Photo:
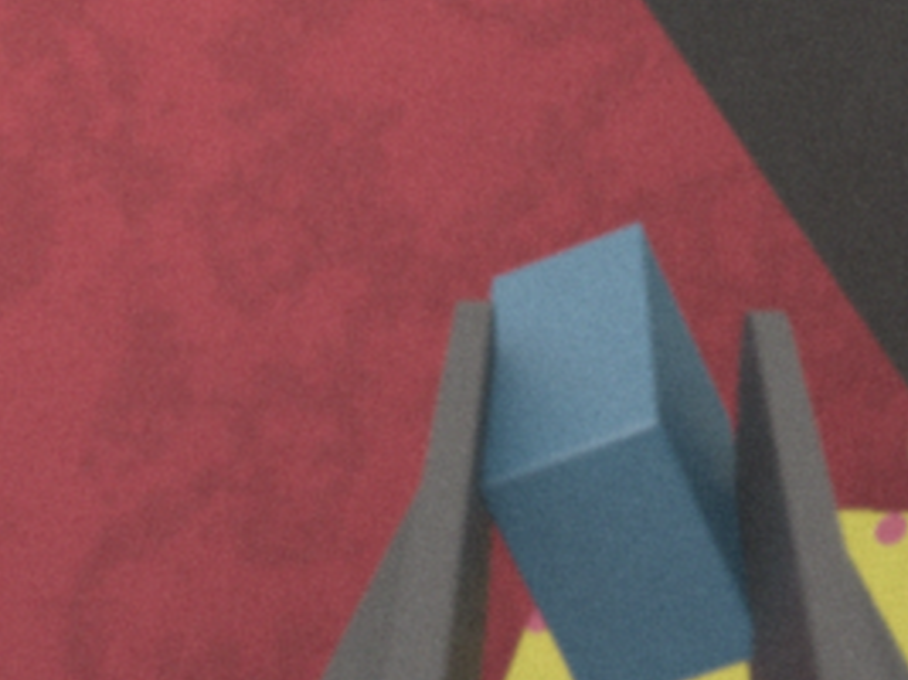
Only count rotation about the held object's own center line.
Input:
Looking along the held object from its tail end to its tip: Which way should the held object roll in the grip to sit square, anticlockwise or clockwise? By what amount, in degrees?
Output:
Clockwise, 24°
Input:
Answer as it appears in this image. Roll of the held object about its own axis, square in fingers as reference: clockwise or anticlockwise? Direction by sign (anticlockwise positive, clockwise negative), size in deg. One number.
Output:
24
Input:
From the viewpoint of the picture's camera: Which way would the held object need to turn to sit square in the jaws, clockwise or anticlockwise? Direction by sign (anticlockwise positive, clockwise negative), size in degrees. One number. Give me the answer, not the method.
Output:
-24
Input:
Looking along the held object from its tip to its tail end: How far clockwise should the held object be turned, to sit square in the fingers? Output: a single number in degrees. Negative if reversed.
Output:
-24
